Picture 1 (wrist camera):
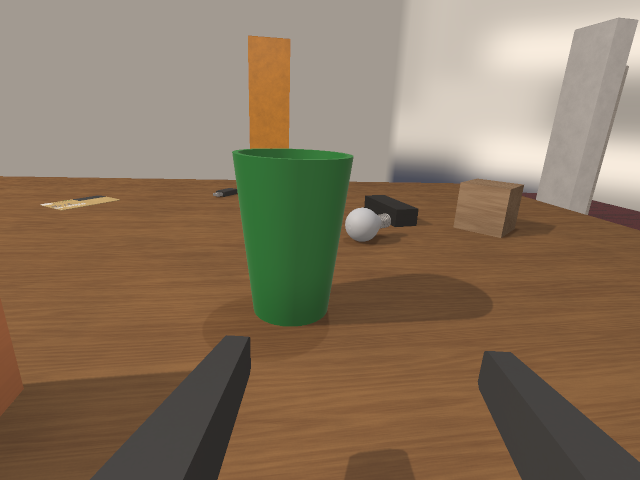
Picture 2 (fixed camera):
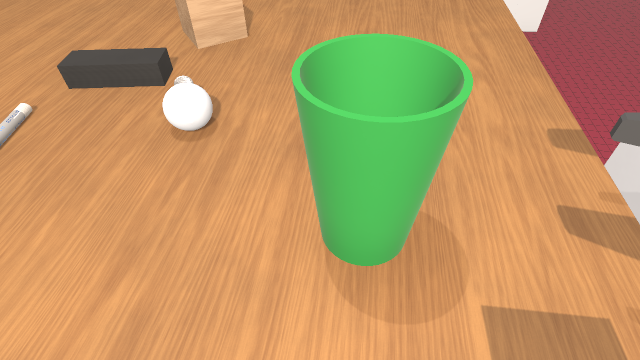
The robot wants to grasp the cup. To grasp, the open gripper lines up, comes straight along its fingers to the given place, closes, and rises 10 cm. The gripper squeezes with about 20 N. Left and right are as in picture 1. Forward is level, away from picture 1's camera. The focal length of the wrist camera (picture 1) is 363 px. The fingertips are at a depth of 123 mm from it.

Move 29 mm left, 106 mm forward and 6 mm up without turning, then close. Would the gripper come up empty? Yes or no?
Yes

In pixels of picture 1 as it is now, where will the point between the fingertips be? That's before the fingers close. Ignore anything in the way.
(297, 241)

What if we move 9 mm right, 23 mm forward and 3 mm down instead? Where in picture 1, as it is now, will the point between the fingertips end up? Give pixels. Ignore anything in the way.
(379, 331)

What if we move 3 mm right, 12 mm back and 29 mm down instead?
(371, 454)
